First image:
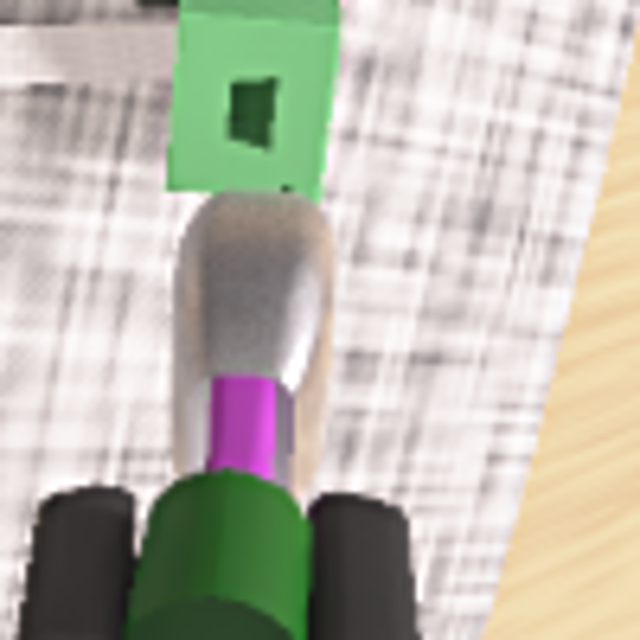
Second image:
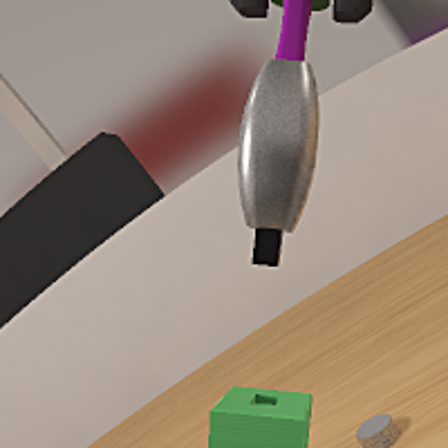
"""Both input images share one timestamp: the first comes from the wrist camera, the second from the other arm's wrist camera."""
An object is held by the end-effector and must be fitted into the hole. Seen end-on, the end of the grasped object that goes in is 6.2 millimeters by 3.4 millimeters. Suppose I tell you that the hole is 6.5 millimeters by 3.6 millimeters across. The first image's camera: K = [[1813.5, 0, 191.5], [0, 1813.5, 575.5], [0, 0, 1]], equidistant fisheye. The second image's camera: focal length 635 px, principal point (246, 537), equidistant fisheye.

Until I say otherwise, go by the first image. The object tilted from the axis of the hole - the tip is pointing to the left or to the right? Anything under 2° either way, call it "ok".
Right

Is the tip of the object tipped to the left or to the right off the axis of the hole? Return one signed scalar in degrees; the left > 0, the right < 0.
-3

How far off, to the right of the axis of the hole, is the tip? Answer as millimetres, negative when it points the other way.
1

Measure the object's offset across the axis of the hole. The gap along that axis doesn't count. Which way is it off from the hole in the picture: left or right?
Right

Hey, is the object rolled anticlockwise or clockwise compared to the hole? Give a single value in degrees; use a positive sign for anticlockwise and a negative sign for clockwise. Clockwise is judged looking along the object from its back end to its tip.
4

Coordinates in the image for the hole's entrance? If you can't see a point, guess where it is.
(251, 112)

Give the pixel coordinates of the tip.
(266, 222)

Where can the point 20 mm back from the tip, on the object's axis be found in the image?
(249, 370)

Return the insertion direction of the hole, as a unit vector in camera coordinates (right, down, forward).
[0.03, -0.61, 0.79]

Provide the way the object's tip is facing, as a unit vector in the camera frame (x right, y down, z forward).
[0.09, -0.61, 0.79]

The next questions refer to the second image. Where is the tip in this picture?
(265, 265)

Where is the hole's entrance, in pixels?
(265, 400)

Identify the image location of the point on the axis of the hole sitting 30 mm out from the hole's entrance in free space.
(279, 189)

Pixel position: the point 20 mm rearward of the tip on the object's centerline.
(282, 126)

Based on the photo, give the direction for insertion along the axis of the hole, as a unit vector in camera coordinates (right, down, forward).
[-0.06, 0.90, 0.43]

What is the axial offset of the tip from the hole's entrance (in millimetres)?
19

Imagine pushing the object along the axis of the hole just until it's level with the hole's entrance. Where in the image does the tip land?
(257, 399)

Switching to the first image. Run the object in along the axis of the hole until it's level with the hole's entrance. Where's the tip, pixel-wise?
(266, 113)

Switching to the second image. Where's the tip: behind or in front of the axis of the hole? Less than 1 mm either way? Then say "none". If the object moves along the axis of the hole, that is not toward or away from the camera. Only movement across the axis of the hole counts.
none

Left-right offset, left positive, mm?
1 mm

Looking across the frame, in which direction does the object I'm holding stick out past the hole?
To the left.
